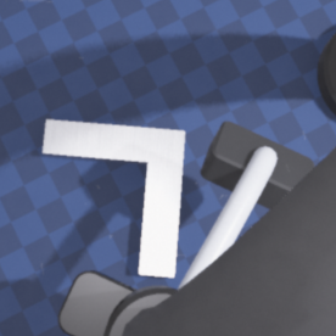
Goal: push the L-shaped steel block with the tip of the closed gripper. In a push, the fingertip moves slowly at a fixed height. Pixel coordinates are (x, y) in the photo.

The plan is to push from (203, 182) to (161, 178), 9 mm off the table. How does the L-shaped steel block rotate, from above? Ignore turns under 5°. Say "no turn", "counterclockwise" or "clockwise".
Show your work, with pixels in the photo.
In the photo, it goes mostly left.
The center of mass is at (134, 177).
The push's line passes through the center of mass.
Pushing left, through the center of mass, slides it with almost no turn.
Answer: no turn
